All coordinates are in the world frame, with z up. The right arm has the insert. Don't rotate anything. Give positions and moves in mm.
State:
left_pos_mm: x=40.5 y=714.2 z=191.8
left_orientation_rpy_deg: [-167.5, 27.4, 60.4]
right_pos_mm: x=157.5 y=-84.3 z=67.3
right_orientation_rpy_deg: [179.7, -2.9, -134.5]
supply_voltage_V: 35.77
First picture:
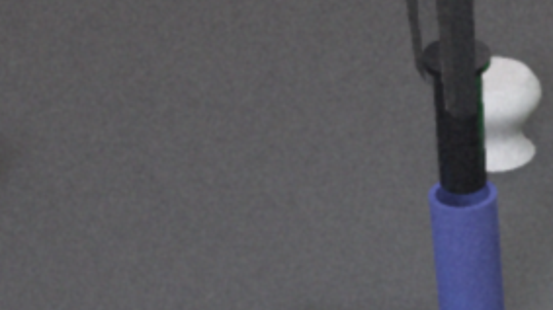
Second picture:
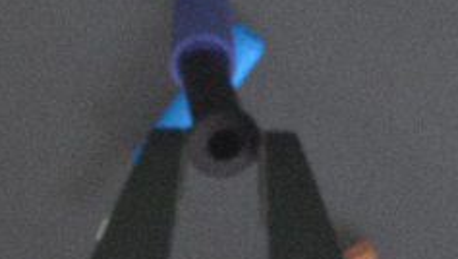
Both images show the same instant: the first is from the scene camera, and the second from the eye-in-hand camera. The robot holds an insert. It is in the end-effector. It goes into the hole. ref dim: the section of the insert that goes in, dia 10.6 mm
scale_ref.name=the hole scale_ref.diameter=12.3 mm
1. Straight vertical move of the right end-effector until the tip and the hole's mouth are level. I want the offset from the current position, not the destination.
x=0.0 y=0.0 z=-3.1
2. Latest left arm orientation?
[-167.5, 27.4, 60.4]
